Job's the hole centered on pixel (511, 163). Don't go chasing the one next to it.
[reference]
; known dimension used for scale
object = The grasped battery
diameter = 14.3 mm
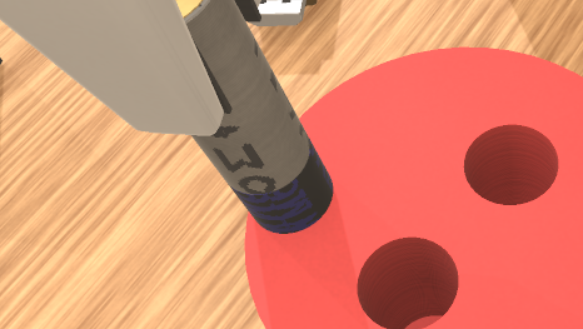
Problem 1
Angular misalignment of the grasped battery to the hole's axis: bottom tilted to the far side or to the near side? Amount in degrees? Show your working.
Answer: If it were straight, the grasped battery would be seen about 34° from end-on
It's seen about 36° from end-on
Its top leans 36 - 34 = 2° to the far side, so its bottom points to the near side
So: near side, 2°
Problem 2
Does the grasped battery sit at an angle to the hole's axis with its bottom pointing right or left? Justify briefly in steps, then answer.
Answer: Bottom at (292,197)
30 mm back along its center line: (223,90)
If it were straight, that would be at (235,89)
The difference has a component of 12.1 px left
At about 7.39 px/mm, that's 12.1 / 7.39 = 1.6 mm
Its top leans asin(1.6 / 30) = 3° that way, so its bottom points right
So: right
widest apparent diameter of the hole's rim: 95 px
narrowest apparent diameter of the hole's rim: 80 px
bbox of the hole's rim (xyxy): [463, 124, 558, 205]
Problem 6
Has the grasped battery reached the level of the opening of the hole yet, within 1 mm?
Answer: yes
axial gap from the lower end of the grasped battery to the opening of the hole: 0.5 mm
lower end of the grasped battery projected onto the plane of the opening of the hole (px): (293,198)
